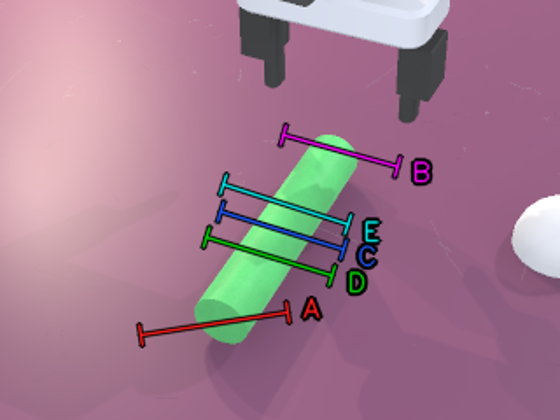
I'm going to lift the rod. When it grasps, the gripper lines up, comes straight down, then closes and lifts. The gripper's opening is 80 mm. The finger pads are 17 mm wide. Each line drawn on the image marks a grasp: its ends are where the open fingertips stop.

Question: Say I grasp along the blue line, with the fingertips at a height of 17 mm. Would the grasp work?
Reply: Yes.
